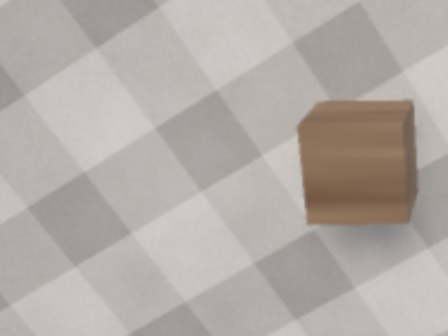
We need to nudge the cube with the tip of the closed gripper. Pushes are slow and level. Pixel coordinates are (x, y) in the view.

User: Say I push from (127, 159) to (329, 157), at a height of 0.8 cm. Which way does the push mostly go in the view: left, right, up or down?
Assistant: right

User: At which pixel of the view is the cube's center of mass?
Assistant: (361, 160)

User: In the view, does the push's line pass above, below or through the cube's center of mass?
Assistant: Through it

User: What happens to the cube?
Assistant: It slides along with almost no turn.
